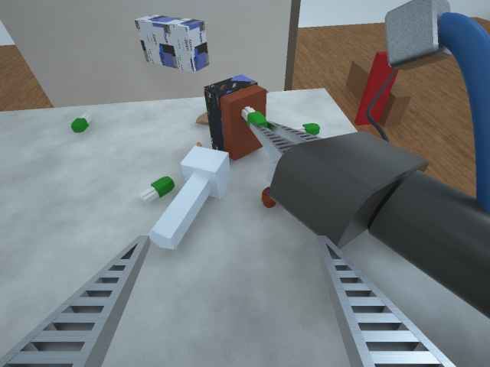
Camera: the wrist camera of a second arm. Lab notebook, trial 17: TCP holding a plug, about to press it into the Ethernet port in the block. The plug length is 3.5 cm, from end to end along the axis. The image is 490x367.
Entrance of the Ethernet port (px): [245, 115]
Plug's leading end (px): [246, 111]
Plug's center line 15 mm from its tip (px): [253, 118]
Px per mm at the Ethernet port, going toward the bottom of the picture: 1.0
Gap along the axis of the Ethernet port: 1.4 mm
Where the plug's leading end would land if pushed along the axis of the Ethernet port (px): [245, 111]
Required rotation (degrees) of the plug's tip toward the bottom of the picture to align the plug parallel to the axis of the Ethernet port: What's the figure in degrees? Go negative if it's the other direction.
8.6
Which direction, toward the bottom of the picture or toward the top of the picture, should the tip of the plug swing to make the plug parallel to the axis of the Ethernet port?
Down
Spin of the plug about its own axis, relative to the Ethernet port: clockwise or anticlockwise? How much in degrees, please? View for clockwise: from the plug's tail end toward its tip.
Unclear from this view: probably between 23.0° clockwise and 7.0° anticlockwise. I'd look again from closer, or from another side.
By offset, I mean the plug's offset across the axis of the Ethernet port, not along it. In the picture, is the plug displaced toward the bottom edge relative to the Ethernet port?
No
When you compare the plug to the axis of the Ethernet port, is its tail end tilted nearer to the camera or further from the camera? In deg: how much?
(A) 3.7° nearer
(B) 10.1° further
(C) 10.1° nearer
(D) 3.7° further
C
